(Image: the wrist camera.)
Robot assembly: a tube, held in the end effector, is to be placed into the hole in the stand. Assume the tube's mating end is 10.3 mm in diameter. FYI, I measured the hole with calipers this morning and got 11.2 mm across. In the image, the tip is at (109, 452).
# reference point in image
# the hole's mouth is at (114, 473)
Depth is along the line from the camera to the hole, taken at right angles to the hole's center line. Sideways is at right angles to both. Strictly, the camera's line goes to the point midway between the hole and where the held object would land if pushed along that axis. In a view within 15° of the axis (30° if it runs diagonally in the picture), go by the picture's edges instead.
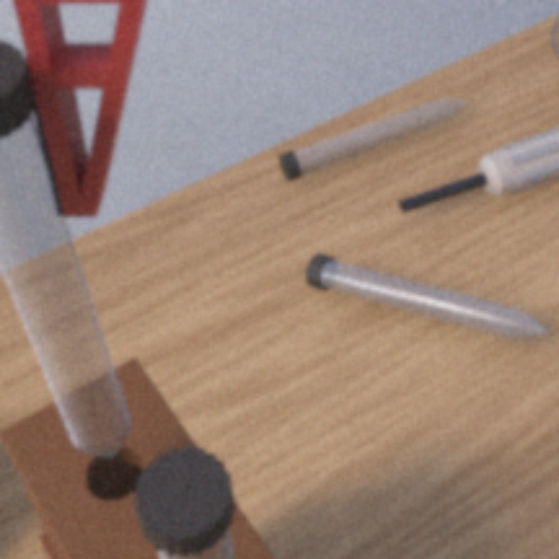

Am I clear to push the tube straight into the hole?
Yes. It's lined up and straight, so slide it straight in.
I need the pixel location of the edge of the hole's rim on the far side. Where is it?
(107, 448)
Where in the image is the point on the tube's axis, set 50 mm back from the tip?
(48, 285)
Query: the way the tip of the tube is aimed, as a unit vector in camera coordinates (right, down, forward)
[0.00, 0.70, 0.71]
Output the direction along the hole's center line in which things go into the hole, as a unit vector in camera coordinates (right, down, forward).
[-0.02, 0.71, 0.70]
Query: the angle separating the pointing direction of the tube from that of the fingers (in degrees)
9°
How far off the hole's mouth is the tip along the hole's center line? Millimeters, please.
8.4 mm
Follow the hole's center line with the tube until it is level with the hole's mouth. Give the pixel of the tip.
(116, 474)
